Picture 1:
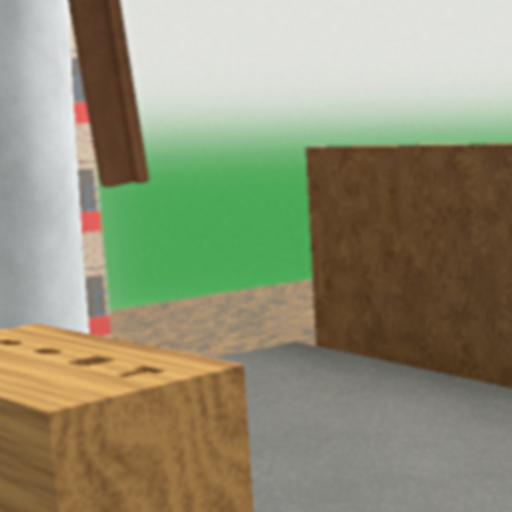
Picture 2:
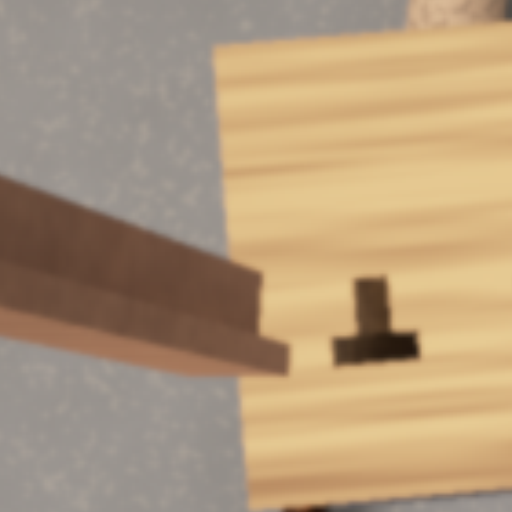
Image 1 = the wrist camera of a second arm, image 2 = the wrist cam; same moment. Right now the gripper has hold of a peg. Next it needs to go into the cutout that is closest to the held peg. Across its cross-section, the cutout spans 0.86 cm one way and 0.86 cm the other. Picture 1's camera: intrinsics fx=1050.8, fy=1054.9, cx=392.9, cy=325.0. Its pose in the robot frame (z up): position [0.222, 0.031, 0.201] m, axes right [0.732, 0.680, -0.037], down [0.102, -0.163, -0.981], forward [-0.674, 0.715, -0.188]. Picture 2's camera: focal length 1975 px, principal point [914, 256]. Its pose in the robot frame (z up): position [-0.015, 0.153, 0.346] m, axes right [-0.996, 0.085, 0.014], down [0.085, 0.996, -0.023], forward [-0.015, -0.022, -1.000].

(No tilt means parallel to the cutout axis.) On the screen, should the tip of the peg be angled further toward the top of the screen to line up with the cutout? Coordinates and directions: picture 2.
Yes
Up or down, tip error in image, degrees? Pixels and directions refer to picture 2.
Down 7.2°
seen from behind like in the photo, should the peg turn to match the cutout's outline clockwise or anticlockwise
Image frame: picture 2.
anticlockwise
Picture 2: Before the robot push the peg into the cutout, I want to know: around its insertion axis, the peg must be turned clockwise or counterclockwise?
Counterclockwise
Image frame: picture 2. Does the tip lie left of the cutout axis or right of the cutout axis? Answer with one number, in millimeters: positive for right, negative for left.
0
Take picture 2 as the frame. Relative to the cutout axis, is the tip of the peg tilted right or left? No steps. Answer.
right
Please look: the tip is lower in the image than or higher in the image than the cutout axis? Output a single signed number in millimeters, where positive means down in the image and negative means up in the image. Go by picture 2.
0
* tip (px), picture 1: [122, 184]
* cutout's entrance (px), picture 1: [137, 372]
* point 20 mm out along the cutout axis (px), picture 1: [129, 277]
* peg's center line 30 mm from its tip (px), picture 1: [96, 30]
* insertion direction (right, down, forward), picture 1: [0.04, 0.98, 0.19]
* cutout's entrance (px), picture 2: [373, 319]
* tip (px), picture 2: [243, 324]
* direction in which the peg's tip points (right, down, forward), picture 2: [0.05, 0.15, 0.99]
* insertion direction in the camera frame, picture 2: [-0.01, 0.02, 1.00]
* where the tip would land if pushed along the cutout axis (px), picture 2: [373, 320]
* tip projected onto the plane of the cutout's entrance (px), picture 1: [138, 372]
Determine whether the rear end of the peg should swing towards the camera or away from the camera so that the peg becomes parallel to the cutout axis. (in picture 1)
away
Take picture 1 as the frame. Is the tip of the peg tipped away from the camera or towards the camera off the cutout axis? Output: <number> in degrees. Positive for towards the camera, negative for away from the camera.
-6.6
